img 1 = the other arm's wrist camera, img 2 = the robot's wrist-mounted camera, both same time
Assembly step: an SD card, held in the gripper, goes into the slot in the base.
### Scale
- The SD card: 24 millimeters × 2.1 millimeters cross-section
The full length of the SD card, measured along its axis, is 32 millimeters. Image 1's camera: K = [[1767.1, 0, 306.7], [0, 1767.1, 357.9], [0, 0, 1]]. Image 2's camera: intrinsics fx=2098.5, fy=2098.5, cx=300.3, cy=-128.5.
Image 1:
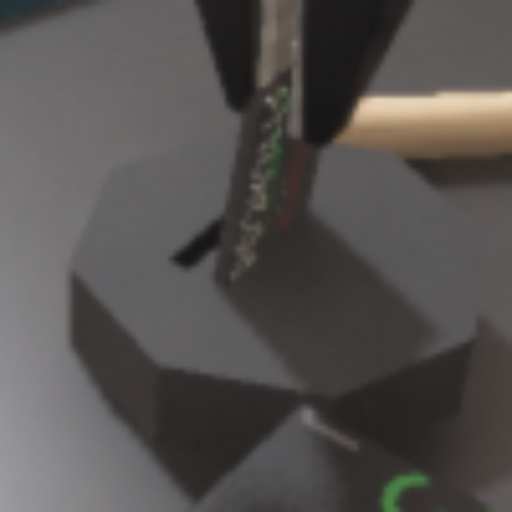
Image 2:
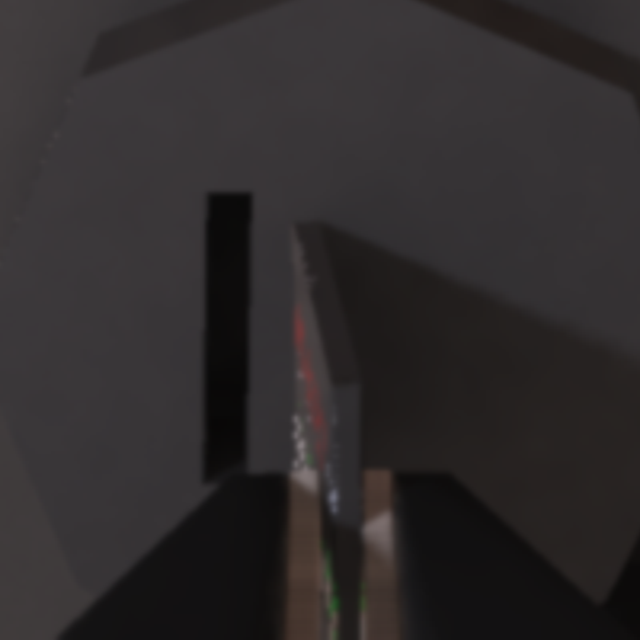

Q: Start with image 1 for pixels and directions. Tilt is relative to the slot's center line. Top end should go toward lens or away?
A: away
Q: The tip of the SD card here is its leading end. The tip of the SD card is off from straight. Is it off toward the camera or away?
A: away
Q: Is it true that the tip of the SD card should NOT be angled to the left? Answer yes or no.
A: yes
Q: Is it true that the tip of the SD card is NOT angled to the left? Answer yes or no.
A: no
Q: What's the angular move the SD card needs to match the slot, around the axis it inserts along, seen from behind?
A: 2 degrees clockwise
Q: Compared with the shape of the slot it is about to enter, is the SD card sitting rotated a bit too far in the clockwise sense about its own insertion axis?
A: No
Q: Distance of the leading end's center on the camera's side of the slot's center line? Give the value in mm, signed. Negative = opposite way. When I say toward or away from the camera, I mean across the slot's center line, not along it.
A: 4.6
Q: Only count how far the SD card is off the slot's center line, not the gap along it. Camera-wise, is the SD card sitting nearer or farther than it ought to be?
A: nearer
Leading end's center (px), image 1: (261, 243)
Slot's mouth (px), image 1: (228, 222)
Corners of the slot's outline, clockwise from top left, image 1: (167, 260), (265, 177), (285, 187), (189, 270)
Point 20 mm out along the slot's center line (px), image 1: (237, 109)
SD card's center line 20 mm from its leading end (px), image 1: (284, 135)
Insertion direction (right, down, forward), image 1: [-0.09, 0.74, 0.66]
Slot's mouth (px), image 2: (226, 340)
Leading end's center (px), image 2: (307, 358)
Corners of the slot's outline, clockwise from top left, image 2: (205, 191), (252, 192), (247, 485), (201, 484)
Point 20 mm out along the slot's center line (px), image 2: (213, 449)
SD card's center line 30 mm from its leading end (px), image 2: (345, 537)
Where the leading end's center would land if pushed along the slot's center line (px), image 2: (307, 357)
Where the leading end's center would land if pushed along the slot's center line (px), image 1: (261, 244)
